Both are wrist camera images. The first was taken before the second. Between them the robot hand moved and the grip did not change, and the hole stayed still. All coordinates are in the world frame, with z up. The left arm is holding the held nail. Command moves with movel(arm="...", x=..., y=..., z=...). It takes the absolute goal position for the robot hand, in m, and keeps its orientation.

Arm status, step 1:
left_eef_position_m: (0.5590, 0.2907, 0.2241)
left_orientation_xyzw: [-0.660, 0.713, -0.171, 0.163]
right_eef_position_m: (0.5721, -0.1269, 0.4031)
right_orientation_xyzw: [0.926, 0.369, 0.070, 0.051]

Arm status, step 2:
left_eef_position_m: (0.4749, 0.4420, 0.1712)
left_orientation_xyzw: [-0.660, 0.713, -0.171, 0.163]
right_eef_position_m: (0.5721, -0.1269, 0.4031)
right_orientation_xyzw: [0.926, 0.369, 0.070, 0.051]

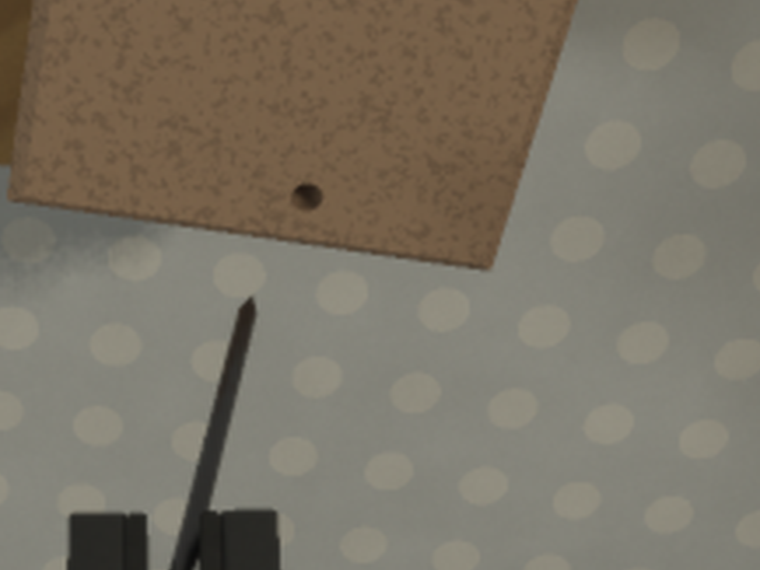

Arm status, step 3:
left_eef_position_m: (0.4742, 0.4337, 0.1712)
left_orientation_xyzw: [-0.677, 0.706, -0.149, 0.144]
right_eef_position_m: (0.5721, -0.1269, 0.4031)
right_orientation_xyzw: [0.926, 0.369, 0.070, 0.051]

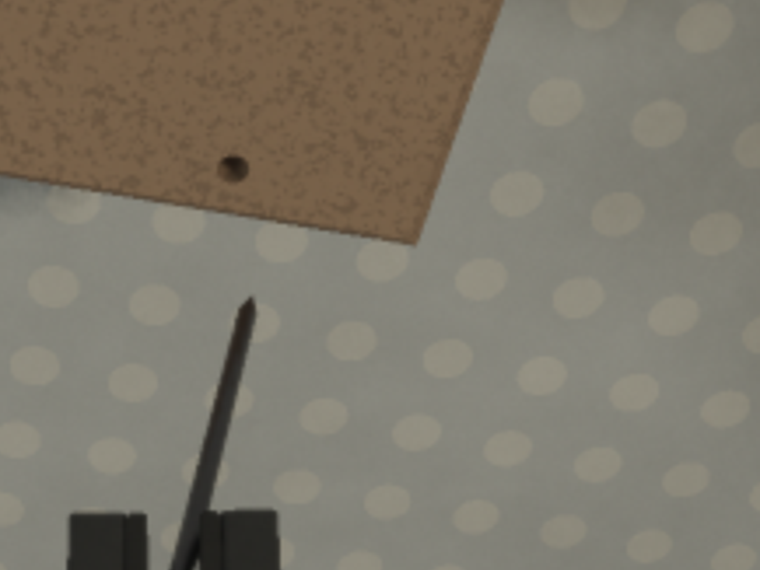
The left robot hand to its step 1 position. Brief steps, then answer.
Now at (0.4742, 0.4337, 0.1712)
Move by (0.0848, -0.1430, 0.0529)
x: 0.4742 + 0.0848 = 0.5590
y: 0.4337 - 0.1430 = 0.2907
z: 0.1712 + 0.0529 = 0.2241
Answer: movel(arm="left", x=0.5590, y=0.2907, z=0.2241)
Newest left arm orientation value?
[-0.677, 0.706, -0.149, 0.144]
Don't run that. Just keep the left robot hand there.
movel(arm="left", x=0.4742, y=0.4337, z=0.1712)
